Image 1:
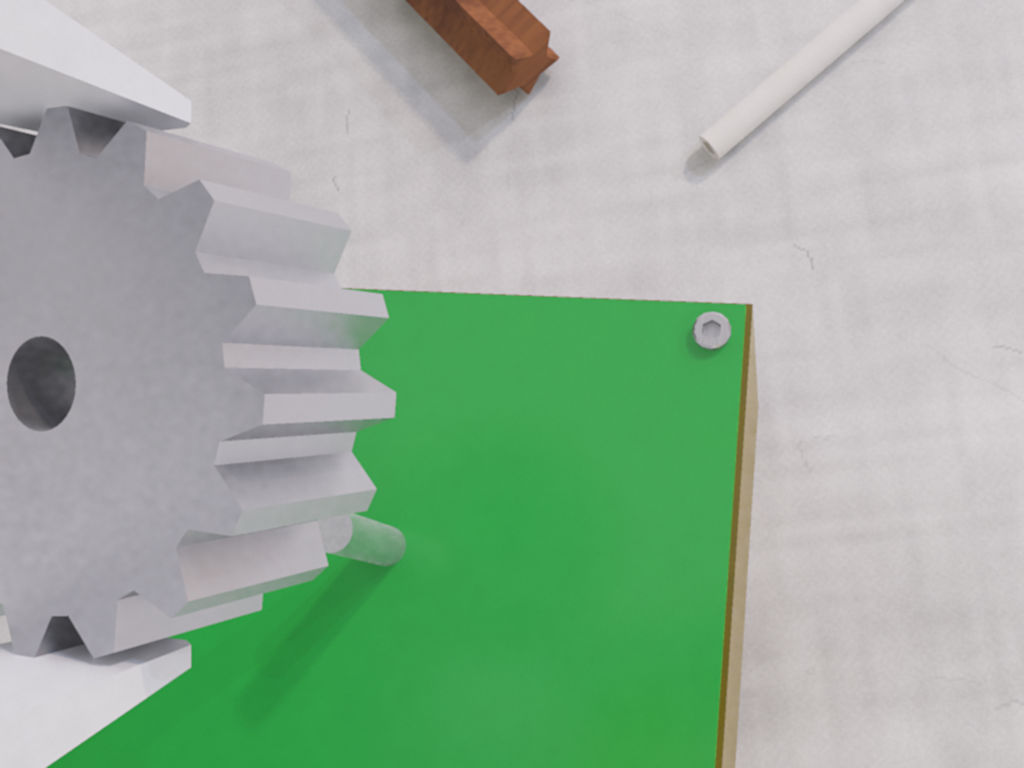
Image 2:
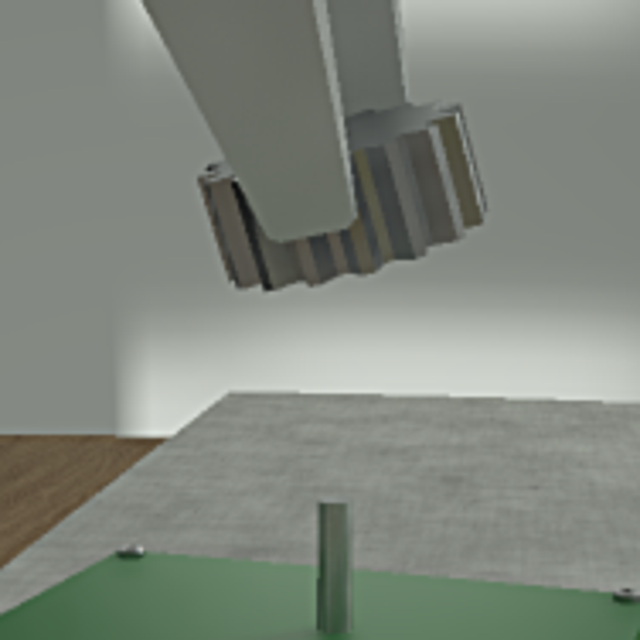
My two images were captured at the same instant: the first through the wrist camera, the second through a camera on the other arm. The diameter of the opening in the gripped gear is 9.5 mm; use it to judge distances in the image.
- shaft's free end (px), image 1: [331, 530]
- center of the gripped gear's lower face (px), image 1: [195, 383]
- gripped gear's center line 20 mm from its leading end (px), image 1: [60, 383]
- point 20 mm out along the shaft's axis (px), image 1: [278, 515]
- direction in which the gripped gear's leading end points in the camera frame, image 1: [0.43, 0.00, 0.90]
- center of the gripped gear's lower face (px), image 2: [358, 244]
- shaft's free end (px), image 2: [335, 499]
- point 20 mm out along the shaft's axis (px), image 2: [335, 401]
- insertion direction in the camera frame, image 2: [0.03, 0.95, 0.30]
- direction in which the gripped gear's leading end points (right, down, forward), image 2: [0.30, 0.86, 0.41]
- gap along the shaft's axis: 50.8 mm
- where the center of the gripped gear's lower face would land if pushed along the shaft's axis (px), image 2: [358, 489]
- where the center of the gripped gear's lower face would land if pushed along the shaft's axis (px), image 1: [349, 456]
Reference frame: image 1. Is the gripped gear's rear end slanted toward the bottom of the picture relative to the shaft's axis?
yes
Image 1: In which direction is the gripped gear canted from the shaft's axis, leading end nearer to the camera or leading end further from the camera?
nearer
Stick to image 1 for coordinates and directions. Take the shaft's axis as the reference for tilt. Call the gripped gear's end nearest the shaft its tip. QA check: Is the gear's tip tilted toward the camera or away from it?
The tip is tilted 8° toward the camera.
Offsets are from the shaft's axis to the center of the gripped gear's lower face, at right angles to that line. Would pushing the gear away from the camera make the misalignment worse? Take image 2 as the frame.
Yes
